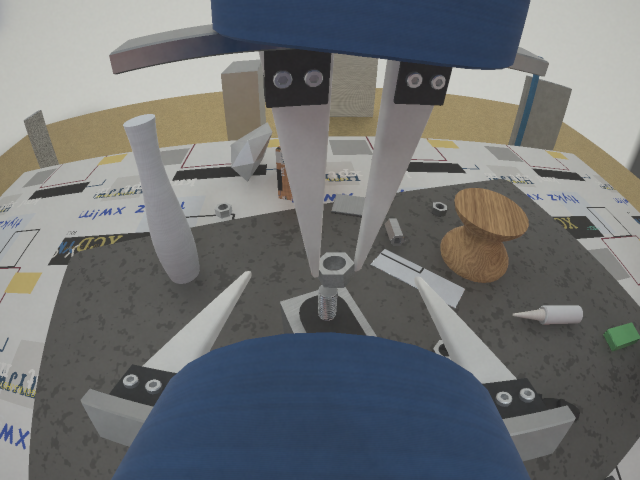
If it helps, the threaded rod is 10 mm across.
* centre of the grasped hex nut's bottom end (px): [335, 276]
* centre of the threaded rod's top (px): [328, 289]
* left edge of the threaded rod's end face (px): [318, 289]
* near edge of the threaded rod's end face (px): [327, 297]
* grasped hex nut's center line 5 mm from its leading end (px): [334, 268]
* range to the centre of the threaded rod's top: 16.1 cm
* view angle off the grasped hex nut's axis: 48°
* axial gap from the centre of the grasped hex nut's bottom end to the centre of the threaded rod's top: 9 mm
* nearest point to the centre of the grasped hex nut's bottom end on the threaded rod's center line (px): [328, 278]
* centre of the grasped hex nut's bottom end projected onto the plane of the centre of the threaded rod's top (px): [334, 288]
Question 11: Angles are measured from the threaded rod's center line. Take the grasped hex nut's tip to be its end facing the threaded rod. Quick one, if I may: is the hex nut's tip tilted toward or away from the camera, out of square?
Toward
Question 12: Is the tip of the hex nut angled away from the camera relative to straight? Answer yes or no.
no
